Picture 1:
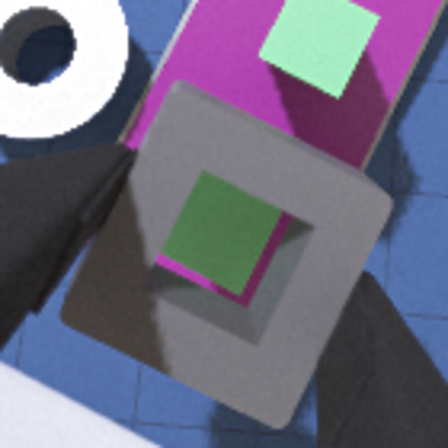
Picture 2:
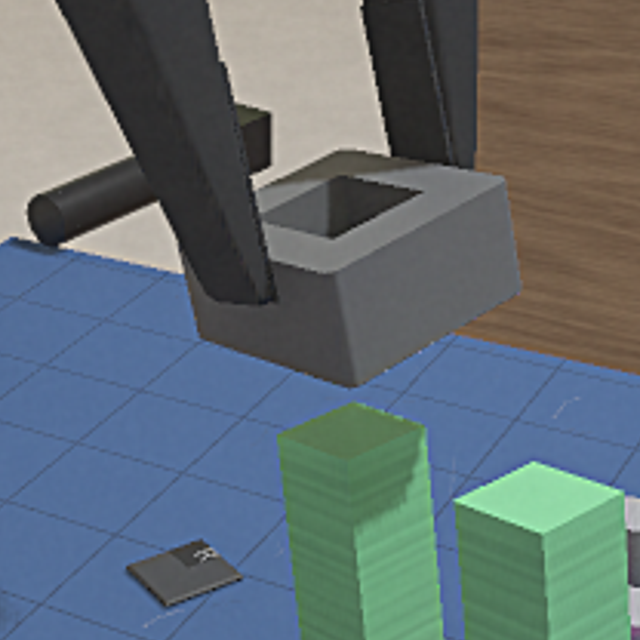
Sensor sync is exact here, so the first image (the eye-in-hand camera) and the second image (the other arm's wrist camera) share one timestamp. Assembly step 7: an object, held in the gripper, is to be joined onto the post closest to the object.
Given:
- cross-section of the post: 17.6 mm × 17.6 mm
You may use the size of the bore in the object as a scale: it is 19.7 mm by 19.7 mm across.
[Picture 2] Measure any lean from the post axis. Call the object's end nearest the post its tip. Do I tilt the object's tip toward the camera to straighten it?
Yes.
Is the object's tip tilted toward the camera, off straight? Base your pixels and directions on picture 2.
No.
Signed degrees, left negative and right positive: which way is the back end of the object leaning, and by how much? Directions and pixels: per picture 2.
-4.8°
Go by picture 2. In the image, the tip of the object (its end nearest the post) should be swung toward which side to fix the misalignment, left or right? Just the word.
left
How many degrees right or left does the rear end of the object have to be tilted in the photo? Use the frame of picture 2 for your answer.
4.8° right.
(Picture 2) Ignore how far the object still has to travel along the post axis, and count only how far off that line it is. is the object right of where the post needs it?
yes
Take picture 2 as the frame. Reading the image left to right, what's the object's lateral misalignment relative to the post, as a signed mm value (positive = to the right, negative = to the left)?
+3.1 mm
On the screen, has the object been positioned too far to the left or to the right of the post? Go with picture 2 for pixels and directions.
It has been positioned too far to the right.
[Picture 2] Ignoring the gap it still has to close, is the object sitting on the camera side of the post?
Yes
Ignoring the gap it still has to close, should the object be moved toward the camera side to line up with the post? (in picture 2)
No
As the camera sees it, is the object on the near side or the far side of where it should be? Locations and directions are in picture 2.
the near side
